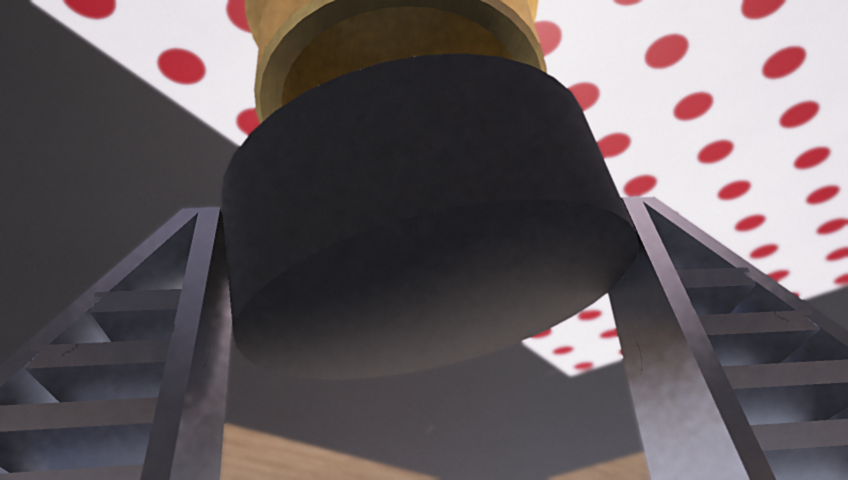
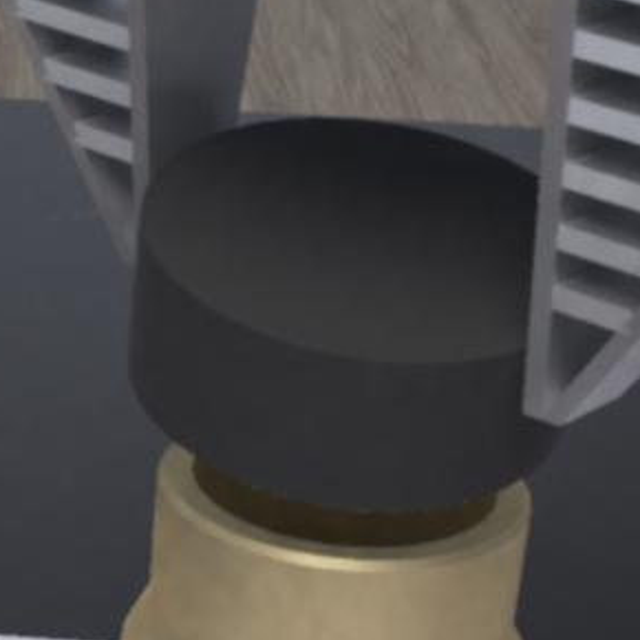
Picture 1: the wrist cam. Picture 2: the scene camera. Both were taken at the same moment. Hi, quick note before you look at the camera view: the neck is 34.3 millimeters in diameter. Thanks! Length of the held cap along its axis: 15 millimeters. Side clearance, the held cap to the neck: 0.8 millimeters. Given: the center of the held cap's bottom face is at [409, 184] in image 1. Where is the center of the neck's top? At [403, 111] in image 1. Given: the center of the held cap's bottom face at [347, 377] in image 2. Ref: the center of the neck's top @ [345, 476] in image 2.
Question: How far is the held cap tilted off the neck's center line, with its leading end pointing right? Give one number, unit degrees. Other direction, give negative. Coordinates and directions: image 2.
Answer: -3
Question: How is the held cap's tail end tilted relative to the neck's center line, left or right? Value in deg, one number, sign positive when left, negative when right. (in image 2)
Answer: -3
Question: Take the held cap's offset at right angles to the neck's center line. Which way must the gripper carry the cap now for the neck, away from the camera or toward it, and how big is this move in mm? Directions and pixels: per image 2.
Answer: Away from the camera, 1.1 mm.
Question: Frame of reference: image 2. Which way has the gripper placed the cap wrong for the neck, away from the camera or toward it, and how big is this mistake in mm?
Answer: Toward the camera, 1.1 mm.
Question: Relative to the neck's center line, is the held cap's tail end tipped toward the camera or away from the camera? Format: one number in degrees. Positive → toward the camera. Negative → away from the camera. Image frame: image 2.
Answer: +11
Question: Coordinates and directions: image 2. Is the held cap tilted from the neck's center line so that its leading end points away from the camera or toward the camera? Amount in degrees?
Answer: Away, 11°
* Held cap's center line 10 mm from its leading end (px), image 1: [430, 265]
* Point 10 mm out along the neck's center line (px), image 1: [409, 175]
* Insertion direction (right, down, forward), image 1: [-0.08, -0.80, 0.59]
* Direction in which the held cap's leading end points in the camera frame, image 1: [-0.22, -0.86, 0.46]
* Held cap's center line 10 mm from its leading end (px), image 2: [363, 281]
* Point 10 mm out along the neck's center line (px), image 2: [356, 376]
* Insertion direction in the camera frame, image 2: [-0.07, 0.86, 0.50]
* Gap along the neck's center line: 10.2 mm
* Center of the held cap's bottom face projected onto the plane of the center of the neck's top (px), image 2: [336, 481]
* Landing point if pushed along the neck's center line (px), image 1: [403, 119]
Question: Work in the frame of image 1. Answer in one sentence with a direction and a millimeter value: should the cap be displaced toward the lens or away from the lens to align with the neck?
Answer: It should be displaced 1.3 mm toward the lens.
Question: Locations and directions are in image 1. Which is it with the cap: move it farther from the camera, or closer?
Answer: Move it closer to the camera, 1.3 mm.
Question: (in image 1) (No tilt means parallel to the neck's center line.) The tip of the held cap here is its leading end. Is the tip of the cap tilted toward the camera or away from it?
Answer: toward
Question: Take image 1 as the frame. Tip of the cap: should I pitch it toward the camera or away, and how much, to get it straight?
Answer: Away, 8°
